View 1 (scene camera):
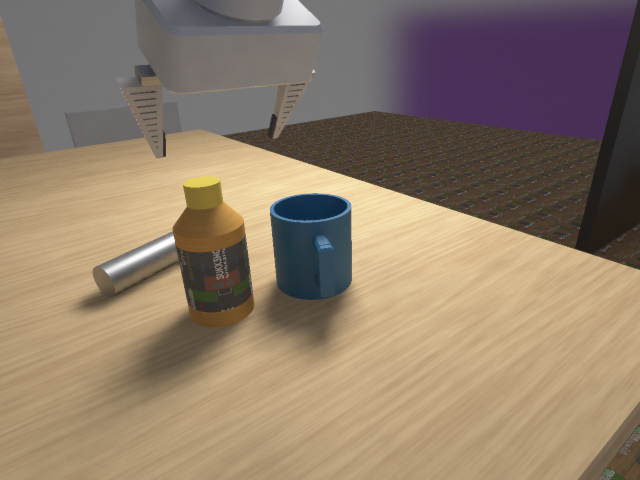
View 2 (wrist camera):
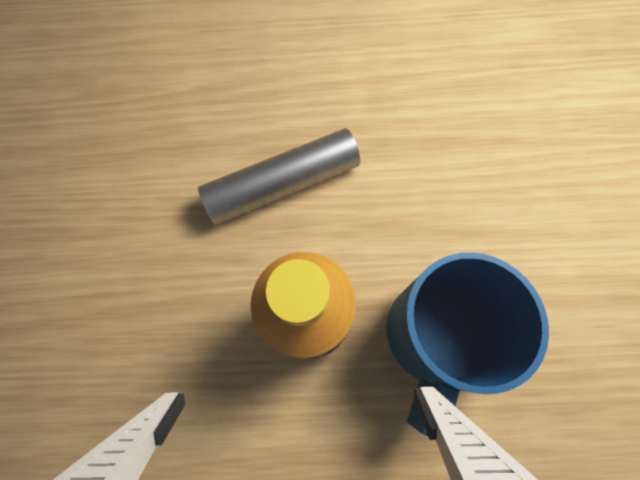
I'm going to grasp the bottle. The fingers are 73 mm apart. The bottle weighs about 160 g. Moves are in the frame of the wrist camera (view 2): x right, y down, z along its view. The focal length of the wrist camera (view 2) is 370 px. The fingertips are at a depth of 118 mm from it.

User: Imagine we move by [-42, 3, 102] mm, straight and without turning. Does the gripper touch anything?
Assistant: Yes.
